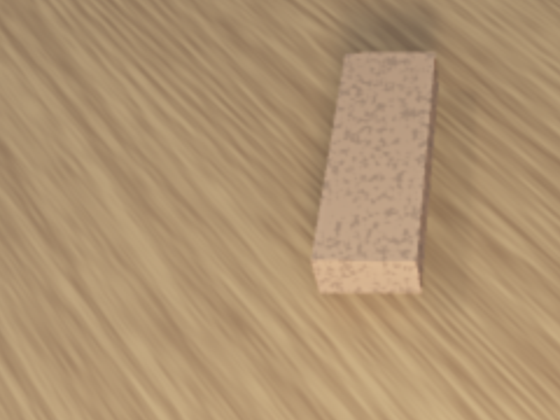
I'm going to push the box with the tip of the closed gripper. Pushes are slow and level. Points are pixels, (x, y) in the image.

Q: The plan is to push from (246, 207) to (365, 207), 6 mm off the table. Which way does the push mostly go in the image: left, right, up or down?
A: right

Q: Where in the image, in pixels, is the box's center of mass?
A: (380, 165)

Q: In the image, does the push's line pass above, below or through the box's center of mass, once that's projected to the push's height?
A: Below it

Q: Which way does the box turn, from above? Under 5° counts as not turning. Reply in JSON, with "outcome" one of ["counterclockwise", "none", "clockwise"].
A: {"outcome": "counterclockwise"}
